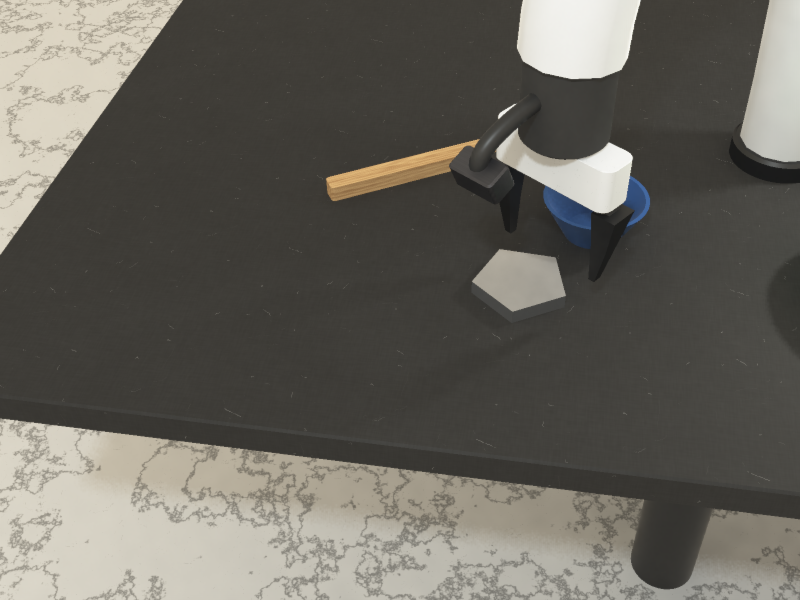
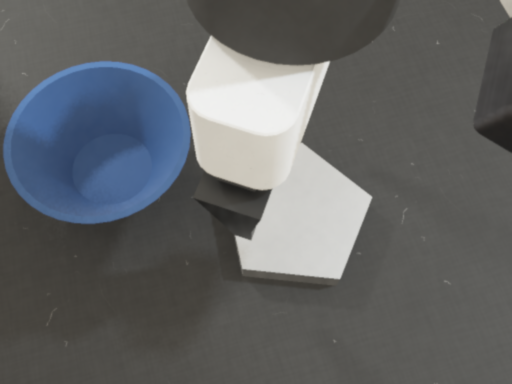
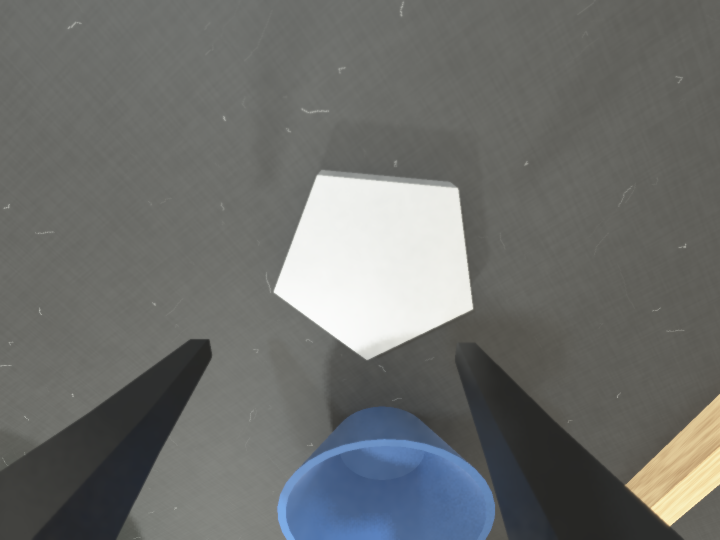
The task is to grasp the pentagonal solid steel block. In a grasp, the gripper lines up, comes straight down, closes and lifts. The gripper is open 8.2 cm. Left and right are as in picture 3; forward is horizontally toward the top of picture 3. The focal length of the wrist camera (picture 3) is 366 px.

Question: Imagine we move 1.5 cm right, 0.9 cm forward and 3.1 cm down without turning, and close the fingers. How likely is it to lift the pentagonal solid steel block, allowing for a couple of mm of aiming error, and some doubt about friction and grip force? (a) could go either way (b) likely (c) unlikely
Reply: a

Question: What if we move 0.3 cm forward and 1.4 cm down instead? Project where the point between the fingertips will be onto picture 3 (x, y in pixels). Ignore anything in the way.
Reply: [335, 319]

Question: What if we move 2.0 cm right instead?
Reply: [392, 349]

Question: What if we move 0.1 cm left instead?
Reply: [328, 348]
